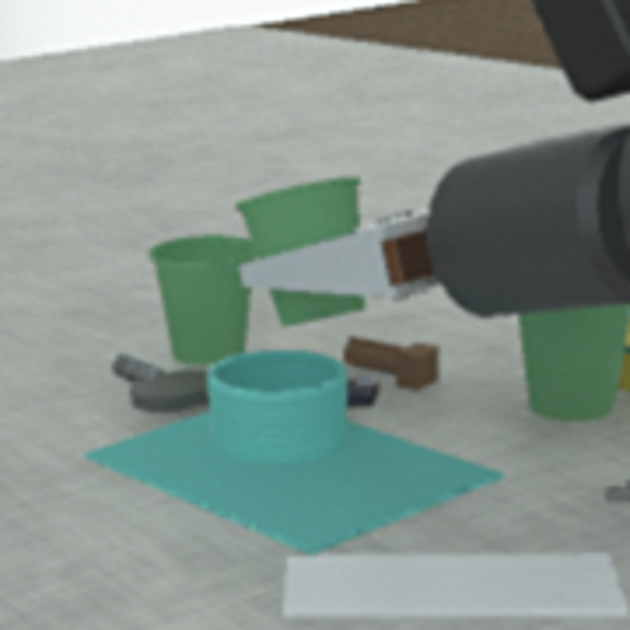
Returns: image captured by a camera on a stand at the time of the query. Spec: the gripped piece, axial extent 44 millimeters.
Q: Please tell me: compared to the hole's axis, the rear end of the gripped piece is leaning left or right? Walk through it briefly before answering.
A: Tip at (324,318)
30 mm back along its center line: (305,231)
If it were straight, that would be at (322,232)
The difference has a component of 16.0 px left
At about 3.0 px/mm, that's 16.0 / 3.0 = 5.3 mm
Its rear end leans asin(5.3 / 30) = 10° that way, so its tip points right
Final answer: left
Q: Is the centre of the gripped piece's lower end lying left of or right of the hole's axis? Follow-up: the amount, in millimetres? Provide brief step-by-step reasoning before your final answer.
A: Tip at (324,318), hole at (276,370)
Gap along the axis ≈ 17.1 mm
Pushed straight in, it lands at (325,366)
Its miss has a component of 48.6 px right
Scale that way ≈ 2.94 px/mm
Offset = 48.6 / 2.94 = 16.5 mm
Final answer: right, 16.5 mm
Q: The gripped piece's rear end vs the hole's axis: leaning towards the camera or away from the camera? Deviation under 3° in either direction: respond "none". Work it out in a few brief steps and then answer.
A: If it were straight, the gripped piece would be seen about 73° from end-on
It's seen about 91° from end-on
Its rear end leans 91 - 73 = 18° away from the camera, so its tip points towards the camera
Final answer: away
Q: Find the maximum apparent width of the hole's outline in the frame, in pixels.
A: 126 px
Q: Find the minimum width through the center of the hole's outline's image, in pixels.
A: 40 px
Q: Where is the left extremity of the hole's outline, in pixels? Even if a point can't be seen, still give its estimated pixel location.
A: (214,372)
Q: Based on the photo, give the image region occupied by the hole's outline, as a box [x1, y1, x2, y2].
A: [214, 350, 339, 391]
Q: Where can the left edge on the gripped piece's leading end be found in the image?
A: (282,327)
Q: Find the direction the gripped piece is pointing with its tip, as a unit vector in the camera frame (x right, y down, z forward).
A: [0.21, 0.98, 0.00]
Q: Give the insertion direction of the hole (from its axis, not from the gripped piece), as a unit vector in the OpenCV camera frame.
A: [0.06, 0.94, 0.33]
